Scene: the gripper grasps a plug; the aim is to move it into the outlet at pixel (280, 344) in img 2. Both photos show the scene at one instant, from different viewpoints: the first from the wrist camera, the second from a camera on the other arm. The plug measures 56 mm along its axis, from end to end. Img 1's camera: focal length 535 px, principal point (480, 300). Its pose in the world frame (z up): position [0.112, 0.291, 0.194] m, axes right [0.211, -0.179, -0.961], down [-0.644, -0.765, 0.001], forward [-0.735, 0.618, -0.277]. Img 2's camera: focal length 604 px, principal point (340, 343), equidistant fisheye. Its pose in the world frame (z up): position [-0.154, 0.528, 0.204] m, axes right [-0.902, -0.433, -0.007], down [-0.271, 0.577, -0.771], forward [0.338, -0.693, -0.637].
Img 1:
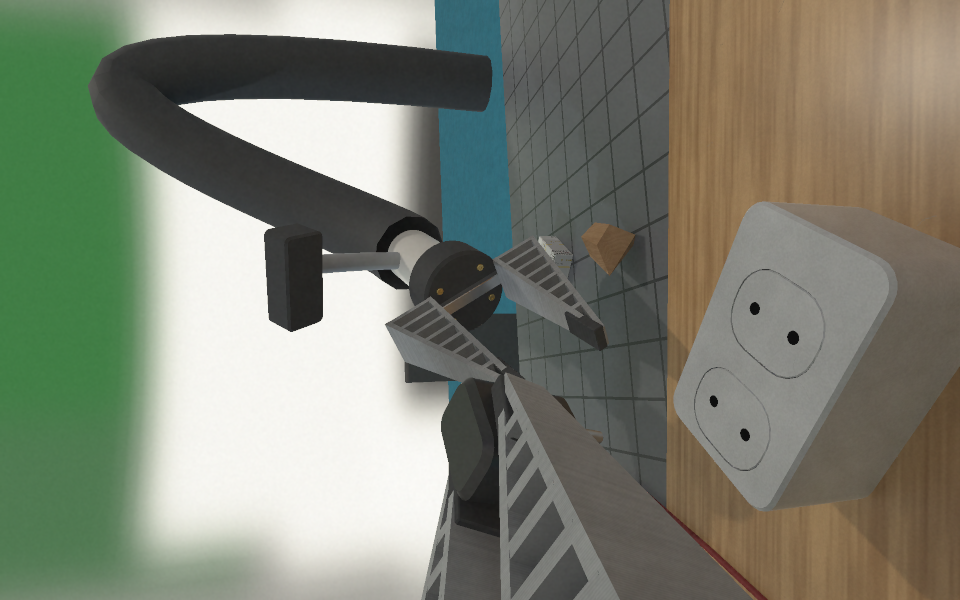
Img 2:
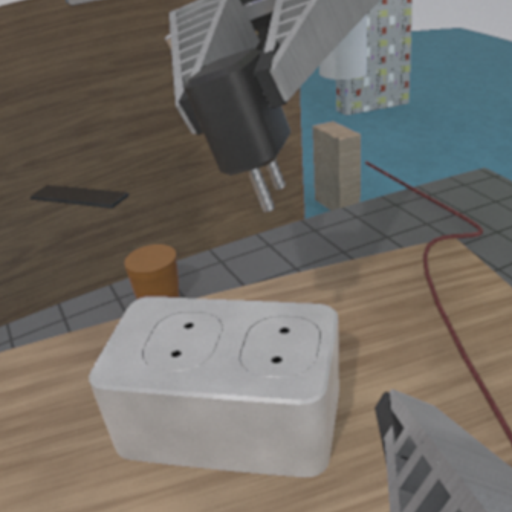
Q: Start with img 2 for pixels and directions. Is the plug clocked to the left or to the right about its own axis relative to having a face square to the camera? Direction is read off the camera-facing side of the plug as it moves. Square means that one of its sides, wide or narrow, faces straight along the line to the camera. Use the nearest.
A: left
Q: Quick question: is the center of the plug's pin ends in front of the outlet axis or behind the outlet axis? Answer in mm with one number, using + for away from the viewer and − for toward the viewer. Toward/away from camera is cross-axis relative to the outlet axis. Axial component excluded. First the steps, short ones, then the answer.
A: Img 2: tip at (275, 198), outlet at (280, 344)
Img 1: tip at (612, 459), outlet at (728, 417)
Let g be the gap along the axis, d the offset away from img 2's camera, and s the offset to the right in img 2
s ≈ 2.4 mm
In img 2 it looks 55.6 mm out along the axis: 0.77 g + 0.63 d = 55.6
In img 1 it looks 36.9 mm out along the axis: 0.77 g - 0.55 d + 0.34 s = 36.9
Solving: g = 58.7 mm, d = 16.5 mm
Answer: 16.5
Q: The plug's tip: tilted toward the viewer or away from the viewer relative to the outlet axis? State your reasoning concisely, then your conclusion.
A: If it were straight, the plug would be seen about 64° from end-on
It's seen about 69° from end-on
Its back end leans 69 - 64 = 5° away from the viewer, so its tip points toward the viewer
Answer: toward
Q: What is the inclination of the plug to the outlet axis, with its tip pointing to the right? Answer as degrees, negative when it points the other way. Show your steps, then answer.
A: Tip at (275, 198)
50 mm back along its center line: (227, 77)
If it were straight, that would be at (267, 70)
The difference has a component of 40.4 px to the left
At about 2.88 px/mm, that's 40.4 / 2.88 = 14.0 mm
Its back end leans asin(14.0 / 50) = 16° that way, so its tip points to the right
Answer: 16
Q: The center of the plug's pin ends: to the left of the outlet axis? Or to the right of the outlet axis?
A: right
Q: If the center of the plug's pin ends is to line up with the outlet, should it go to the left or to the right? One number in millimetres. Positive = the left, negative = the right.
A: 2.4
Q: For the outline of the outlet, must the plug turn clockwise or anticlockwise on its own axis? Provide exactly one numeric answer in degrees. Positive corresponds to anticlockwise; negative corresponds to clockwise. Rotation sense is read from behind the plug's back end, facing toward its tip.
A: 2
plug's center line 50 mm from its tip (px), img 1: (477, 437)
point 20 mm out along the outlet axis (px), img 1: (684, 420)
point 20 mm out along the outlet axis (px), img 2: (277, 305)
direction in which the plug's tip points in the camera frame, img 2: [0.29, 0.76, 0.58]
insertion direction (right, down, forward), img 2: [0.01, 0.77, 0.64]
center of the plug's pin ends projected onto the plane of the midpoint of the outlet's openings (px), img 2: (284, 320)
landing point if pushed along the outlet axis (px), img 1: (758, 445)
